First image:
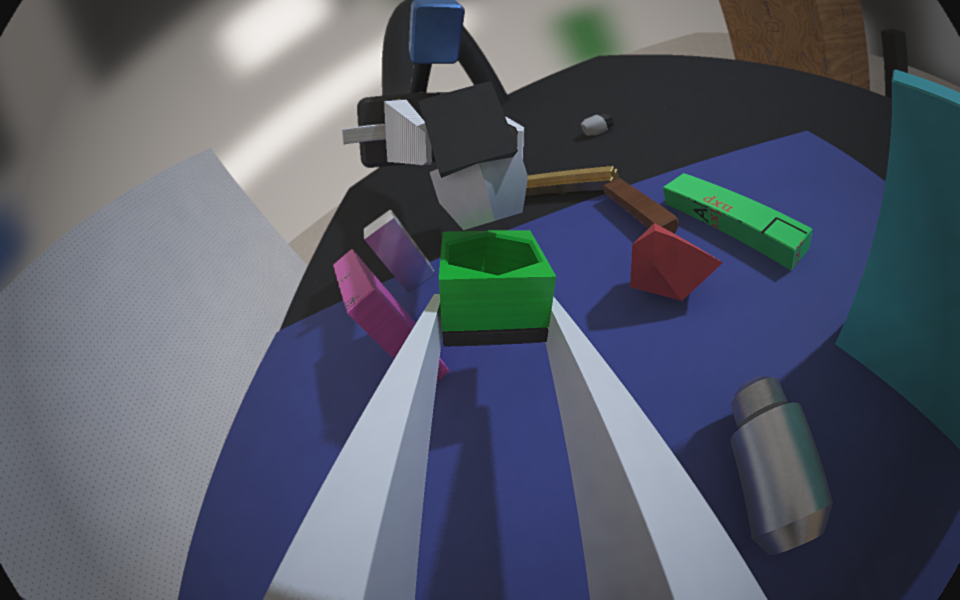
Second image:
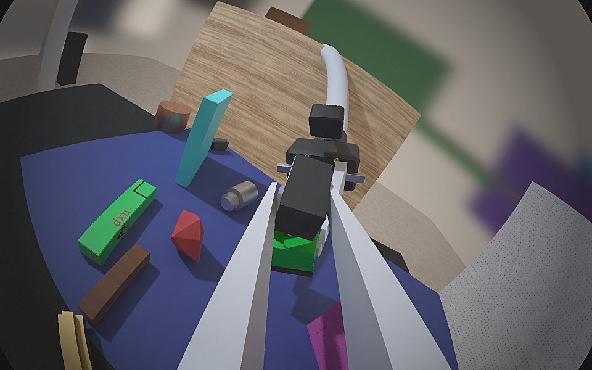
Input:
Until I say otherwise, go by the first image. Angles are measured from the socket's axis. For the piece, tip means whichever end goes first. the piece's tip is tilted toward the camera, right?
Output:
yes
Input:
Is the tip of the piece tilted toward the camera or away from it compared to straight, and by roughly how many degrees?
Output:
Toward the camera, 18°
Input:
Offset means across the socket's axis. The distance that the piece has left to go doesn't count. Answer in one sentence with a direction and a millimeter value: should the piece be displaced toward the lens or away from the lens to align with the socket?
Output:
It should be displaced 3 mm toward the lens.
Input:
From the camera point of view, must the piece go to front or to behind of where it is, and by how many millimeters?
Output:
To front, 3 mm
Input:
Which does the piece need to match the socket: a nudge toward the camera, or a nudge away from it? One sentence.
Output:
It needs a nudge toward the camera.
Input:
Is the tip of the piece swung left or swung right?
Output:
It's swung right.
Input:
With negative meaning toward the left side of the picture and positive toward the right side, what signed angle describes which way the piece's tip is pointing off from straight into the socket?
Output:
+18°
